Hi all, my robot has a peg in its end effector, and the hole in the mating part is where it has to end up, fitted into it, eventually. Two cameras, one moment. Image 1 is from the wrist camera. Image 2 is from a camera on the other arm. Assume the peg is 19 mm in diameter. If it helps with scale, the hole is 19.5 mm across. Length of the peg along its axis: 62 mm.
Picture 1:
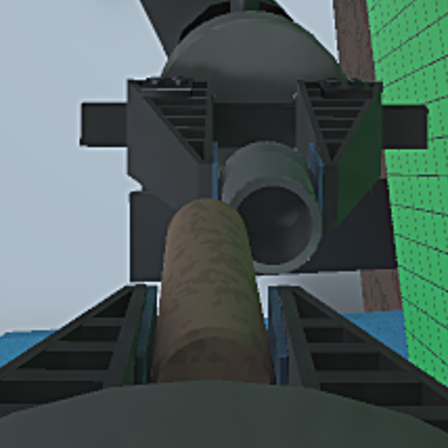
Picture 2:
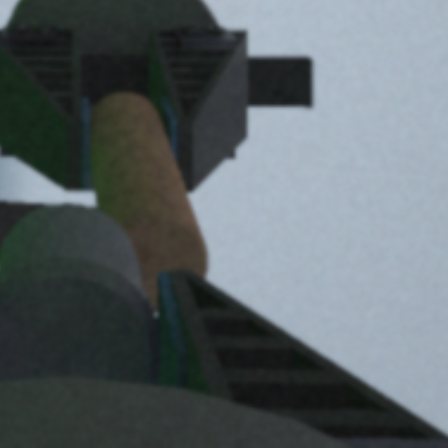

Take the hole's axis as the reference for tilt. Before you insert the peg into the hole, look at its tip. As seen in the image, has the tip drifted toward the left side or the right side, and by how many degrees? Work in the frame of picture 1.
The left side, 2 degrees
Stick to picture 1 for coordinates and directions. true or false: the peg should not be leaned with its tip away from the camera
true
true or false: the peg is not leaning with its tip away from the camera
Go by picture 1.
false
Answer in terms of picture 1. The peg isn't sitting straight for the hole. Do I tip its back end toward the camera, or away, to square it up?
Away
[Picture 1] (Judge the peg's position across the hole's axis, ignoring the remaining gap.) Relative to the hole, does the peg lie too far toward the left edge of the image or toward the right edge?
It lies too far toward the left edge.
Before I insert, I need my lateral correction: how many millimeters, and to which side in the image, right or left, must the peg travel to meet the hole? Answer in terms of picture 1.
16.0 mm, right
